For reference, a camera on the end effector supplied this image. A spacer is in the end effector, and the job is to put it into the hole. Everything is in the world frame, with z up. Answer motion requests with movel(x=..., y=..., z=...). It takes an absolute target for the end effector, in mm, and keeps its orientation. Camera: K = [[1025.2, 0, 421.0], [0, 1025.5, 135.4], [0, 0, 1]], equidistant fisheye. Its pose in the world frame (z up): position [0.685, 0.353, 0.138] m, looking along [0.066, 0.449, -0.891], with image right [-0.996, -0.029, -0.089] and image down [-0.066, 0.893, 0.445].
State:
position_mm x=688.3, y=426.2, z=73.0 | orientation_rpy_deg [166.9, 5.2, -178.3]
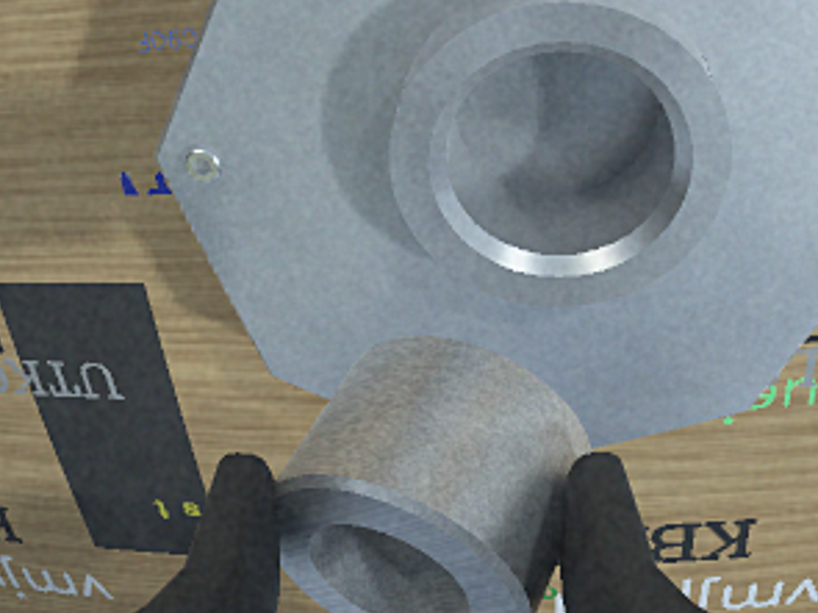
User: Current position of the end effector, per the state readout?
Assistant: x=688.3, y=426.2, z=73.0
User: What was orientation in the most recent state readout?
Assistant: [166.9, 5.2, -178.3]
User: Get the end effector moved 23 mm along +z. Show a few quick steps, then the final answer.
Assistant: Now at x=688.3, y=426.2, z=73.0
Move by x=0.0, y=0.0, z=23.0
x: 688.3 + 0.0 = 688.3
y: 426.2 + 0.0 = 426.2
z: 73.0 + 23.0 = 96.0
Answer: movel(x=688.3, y=426.2, z=96.0)
